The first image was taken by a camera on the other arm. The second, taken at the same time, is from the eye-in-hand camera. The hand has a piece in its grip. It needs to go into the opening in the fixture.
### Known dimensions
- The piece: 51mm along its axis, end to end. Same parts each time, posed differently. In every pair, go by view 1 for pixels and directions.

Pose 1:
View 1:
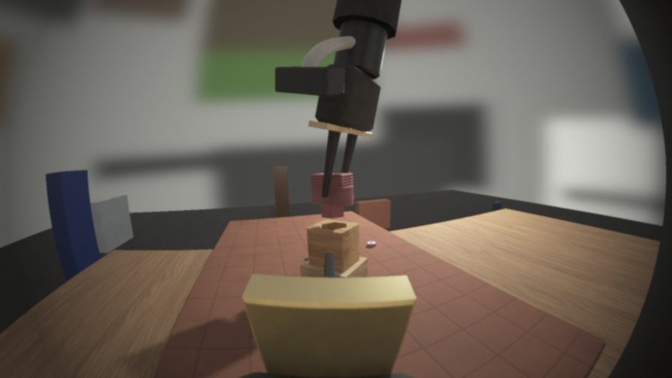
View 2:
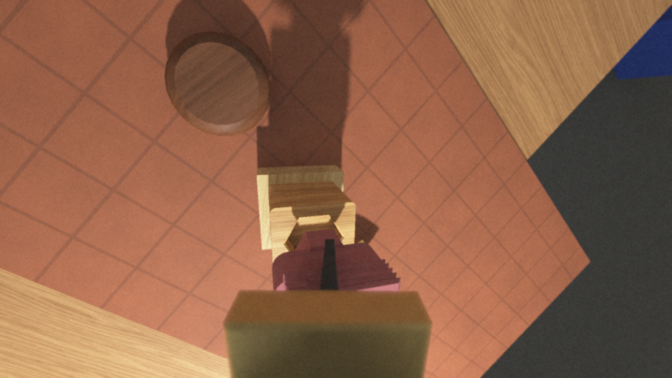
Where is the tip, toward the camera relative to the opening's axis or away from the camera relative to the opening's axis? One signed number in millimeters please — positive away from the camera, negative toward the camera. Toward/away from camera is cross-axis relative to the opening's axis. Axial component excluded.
0
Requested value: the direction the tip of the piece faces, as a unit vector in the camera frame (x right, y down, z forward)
[0.03, 0.99, 0.10]

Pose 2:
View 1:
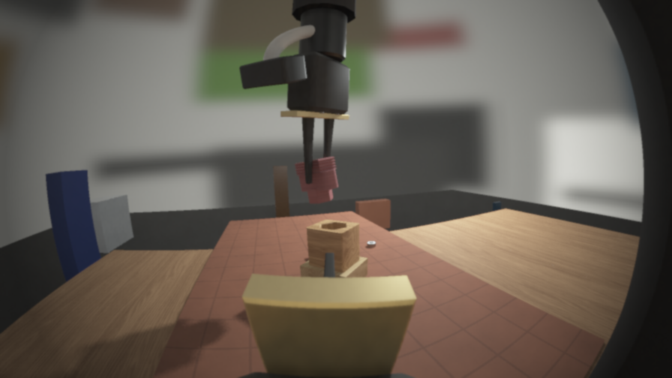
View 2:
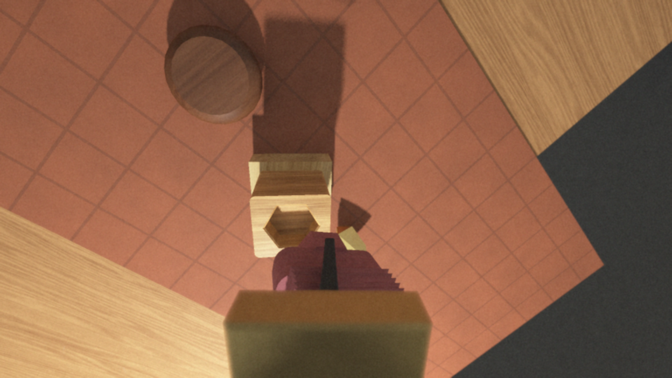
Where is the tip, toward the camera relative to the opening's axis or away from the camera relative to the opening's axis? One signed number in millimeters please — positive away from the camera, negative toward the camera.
8
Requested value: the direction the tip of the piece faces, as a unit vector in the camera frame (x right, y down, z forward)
[0.18, 0.98, 0.12]

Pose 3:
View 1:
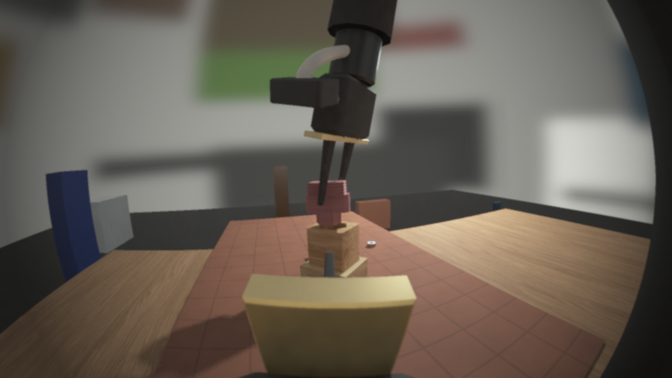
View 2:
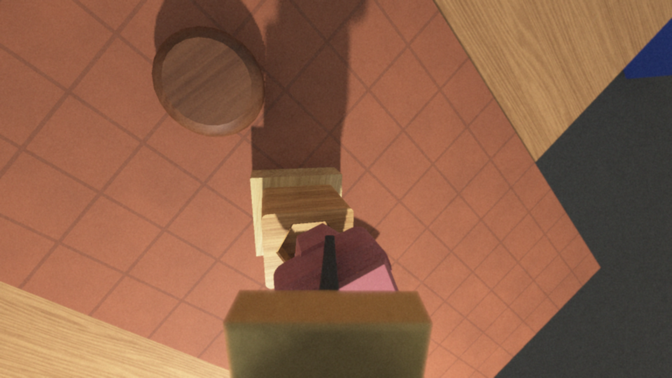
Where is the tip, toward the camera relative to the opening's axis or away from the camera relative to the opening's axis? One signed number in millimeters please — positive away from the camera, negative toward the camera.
1
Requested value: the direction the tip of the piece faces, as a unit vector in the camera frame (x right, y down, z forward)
[0.04, 0.99, 0.09]

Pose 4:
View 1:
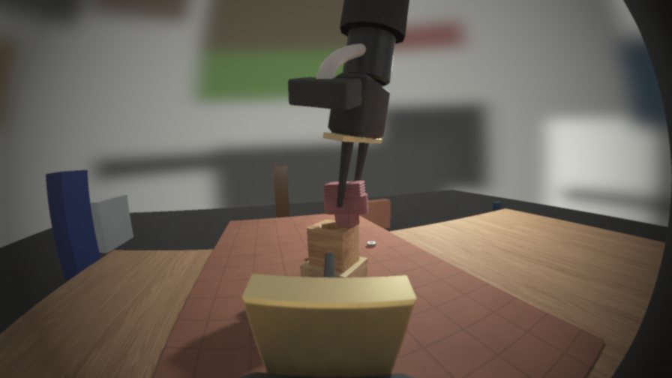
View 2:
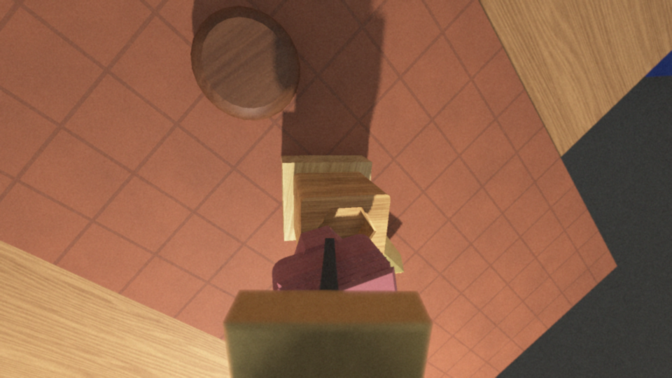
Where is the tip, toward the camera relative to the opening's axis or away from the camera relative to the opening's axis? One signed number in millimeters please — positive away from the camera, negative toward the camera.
-1
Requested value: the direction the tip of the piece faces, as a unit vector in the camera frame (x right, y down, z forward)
[0.08, 0.99, 0.11]

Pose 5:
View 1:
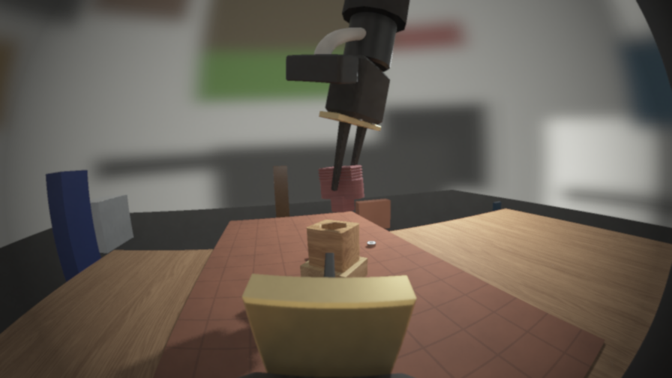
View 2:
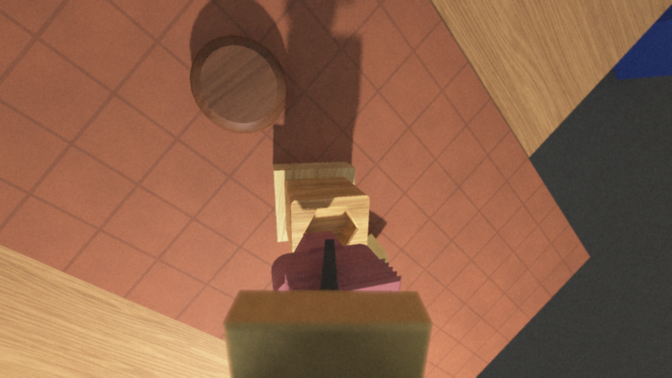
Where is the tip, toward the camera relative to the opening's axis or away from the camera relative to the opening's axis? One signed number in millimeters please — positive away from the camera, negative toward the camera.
-5
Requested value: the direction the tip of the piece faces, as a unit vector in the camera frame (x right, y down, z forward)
[0.08, 0.99, 0.10]
